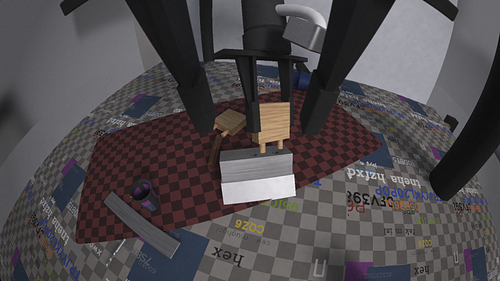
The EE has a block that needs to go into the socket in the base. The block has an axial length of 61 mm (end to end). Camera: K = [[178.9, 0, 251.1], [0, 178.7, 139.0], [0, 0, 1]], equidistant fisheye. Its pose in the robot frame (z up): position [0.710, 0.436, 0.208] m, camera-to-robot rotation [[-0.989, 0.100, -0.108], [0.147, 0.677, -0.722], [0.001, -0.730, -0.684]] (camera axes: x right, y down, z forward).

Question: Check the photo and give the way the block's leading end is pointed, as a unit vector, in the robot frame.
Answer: [0.04, 0.47, -0.88]
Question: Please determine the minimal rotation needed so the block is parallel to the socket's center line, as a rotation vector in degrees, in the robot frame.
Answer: [-1, 2, 1]
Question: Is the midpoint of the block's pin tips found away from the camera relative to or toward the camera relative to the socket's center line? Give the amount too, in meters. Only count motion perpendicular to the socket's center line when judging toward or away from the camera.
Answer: Hard to tell from this view: somewhere between 0.0090 m toward and 0.0060 m away. A closer look or another angle would help.
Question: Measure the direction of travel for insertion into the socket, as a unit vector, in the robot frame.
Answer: [0.00, 0.46, -0.89]
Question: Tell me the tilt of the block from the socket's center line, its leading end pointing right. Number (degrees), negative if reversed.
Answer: -2
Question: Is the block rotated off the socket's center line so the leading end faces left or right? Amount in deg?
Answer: Left, 2°
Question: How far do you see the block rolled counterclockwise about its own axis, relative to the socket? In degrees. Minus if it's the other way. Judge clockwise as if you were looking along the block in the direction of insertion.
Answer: 22
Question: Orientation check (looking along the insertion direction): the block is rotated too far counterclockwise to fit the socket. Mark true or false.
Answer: True
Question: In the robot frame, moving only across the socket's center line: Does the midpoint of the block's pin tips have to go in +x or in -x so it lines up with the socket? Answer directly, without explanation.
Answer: +x
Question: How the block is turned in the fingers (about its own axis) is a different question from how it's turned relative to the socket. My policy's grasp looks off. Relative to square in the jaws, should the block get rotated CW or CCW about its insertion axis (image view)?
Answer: CCW
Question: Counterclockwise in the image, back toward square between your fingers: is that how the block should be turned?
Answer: Yes
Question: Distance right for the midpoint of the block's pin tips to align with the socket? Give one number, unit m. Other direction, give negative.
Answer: -0.0088
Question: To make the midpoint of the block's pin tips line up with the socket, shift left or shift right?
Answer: Left
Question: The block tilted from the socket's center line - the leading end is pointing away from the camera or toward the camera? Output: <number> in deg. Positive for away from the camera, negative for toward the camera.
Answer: -1
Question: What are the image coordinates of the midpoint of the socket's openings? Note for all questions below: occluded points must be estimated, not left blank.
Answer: (264, 153)
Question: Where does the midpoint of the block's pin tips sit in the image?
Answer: (271, 150)
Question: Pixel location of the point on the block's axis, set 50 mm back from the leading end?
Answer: (271, 111)
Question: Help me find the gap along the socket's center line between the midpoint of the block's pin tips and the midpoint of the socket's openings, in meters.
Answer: 0.0031 m
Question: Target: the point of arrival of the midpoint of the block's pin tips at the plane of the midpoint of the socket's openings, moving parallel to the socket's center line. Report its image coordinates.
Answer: (271, 152)
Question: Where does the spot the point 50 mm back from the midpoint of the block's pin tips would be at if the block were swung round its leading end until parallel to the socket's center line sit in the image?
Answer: (269, 111)
